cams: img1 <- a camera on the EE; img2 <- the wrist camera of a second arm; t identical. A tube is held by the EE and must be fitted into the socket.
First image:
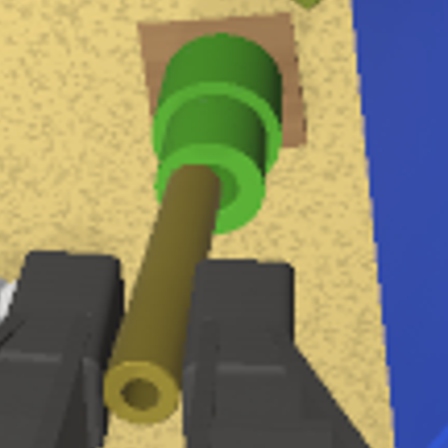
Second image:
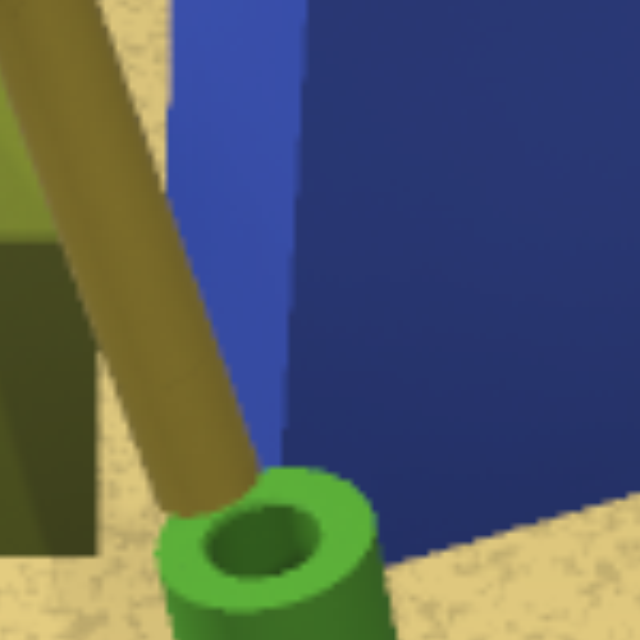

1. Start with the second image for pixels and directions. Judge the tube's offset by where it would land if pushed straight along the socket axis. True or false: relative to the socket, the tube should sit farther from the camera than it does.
False
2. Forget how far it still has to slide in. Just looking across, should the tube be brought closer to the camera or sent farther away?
closer
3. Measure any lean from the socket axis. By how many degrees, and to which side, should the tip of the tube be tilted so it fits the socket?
6° to the left
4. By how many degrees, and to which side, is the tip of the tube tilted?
6° to the right
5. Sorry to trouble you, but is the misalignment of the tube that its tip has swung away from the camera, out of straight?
No
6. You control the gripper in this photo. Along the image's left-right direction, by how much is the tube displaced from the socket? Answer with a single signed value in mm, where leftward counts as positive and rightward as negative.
+2.9 mm
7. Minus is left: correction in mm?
2.9 mm
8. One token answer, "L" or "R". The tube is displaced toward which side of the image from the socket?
L
